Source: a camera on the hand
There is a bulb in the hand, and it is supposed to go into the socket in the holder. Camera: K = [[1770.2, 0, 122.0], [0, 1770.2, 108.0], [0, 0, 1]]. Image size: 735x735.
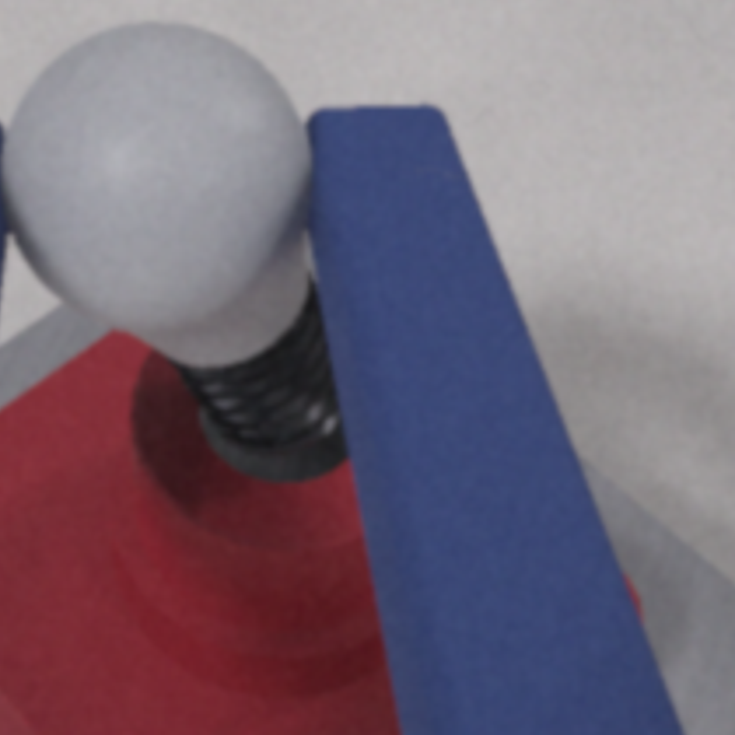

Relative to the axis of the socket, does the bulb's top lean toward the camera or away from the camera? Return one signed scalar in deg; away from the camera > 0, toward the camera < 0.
1

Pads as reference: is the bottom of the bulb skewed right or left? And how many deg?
21 deg right

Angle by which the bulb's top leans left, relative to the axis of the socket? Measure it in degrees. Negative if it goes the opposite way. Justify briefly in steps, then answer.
Bottom at (283, 392)
30 mm back along its center line: (126, 127)
If it were straight, that would be at (301, 121)
The difference has a component of 174.9 px left
At about 15.84 px/mm, that's 174.9 / 15.84 = 11.0 mm
Its top leans asin(11.0 / 30) = 22° that way, so its bottom points right
Answer: 22
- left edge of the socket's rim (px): (200, 403)
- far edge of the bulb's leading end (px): (288, 330)
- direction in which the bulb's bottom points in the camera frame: [0.39, 0.67, 0.63]
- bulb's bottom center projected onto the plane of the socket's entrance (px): (282, 408)
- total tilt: 22 deg
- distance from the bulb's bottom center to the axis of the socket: 0.2 mm
